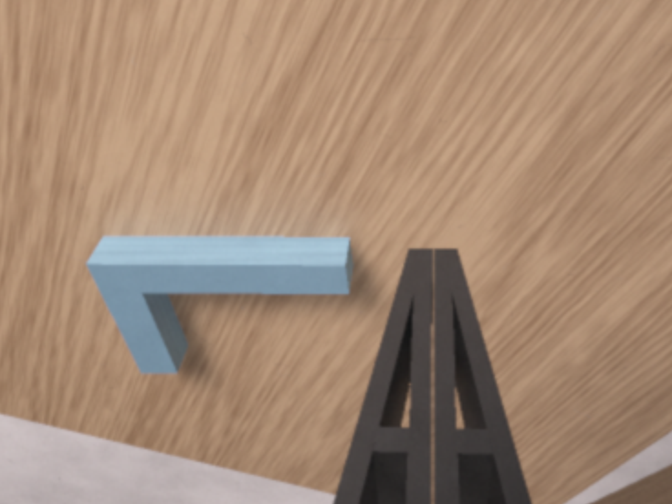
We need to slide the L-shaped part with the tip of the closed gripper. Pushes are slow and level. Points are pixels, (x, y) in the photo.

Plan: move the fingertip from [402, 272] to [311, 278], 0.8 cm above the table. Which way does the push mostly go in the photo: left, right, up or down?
left

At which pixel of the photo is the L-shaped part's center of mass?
[195, 286]

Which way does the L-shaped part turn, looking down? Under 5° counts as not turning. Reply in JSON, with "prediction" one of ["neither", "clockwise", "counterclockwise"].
{"prediction": "neither"}
